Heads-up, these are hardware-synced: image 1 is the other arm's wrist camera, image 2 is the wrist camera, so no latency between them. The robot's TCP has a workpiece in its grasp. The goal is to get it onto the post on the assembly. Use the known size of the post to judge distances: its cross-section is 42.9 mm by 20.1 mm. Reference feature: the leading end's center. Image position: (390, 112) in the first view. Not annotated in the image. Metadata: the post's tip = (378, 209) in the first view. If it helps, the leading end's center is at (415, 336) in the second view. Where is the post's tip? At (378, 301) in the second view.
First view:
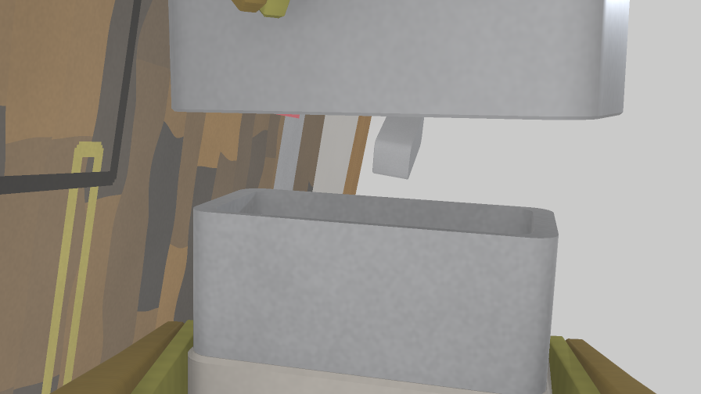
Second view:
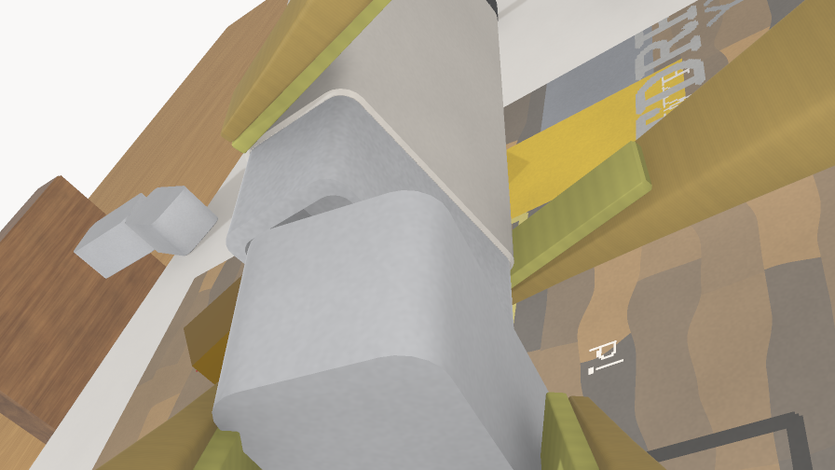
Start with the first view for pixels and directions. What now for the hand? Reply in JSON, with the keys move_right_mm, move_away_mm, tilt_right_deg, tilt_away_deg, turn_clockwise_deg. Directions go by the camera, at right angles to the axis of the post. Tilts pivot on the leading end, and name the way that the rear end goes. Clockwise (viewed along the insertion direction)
{"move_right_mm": -0.9, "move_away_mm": 9.3, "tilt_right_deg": 2, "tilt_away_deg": -1, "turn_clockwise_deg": -14}

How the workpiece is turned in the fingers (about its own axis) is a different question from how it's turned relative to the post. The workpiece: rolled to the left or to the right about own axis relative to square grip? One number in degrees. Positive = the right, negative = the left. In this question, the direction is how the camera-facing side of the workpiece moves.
25.6
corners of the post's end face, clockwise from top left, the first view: (184, 210), (246, 187), (552, 208), (560, 240)
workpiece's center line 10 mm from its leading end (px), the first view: (391, 19)
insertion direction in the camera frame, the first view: [-0.03, 0.99, 0.16]
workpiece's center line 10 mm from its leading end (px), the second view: (413, 406)
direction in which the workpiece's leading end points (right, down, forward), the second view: [0.02, -0.71, 0.70]
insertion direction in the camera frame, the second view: [0.03, -0.69, 0.73]
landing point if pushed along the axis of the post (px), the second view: (418, 264)
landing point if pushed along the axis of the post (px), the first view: (385, 224)
